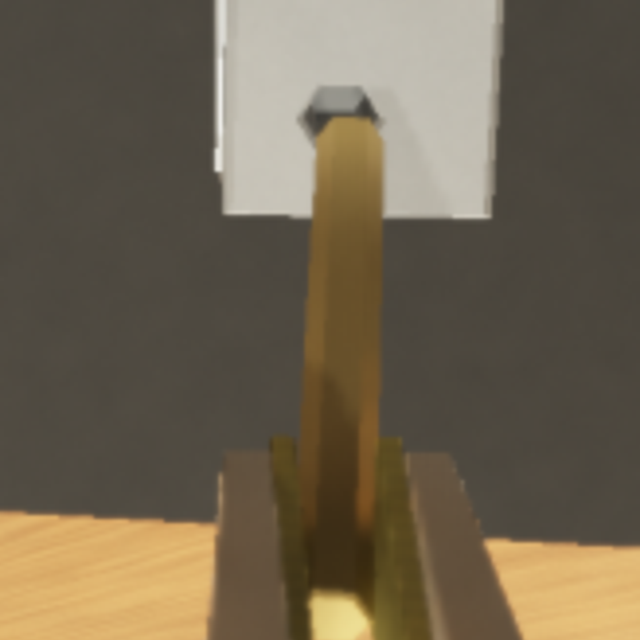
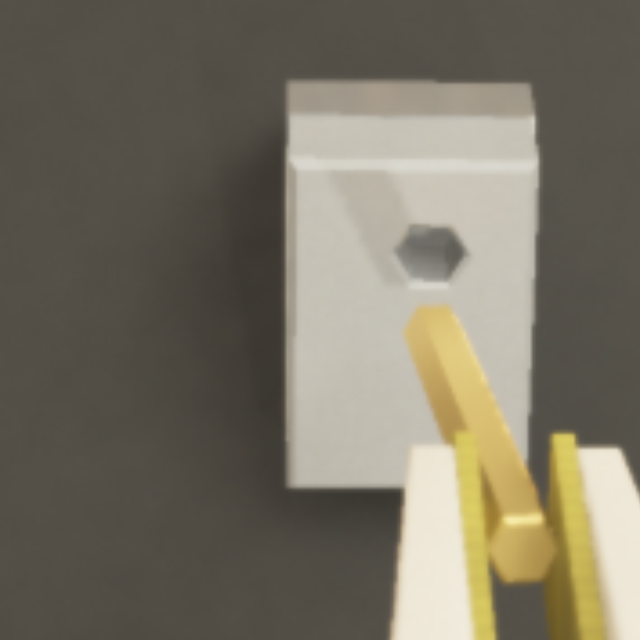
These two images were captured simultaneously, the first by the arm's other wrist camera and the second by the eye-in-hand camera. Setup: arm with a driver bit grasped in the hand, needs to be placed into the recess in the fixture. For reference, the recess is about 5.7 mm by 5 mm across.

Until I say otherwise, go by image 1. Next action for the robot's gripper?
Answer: Tilt the driver bit's back end 8° right and 13° towards the camera, pivoting on its tip. Move the driver bit 2.3 mm away from the camera. Then push it straight in.
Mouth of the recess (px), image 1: (341, 119)
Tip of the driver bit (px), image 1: (350, 137)
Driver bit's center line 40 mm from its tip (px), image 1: (332, 611)
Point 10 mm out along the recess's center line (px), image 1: (352, 187)
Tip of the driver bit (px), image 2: (432, 330)
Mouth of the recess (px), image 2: (430, 257)
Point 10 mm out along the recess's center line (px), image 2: (435, 325)
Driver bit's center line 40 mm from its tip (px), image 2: (522, 547)
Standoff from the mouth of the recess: 7.0 mm
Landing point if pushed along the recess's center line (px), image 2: (429, 282)
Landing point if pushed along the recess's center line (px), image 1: (343, 91)
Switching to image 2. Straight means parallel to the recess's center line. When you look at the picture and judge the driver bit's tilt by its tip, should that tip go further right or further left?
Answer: The tip should go further right.
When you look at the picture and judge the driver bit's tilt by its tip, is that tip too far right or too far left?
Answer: The tip is too far left.
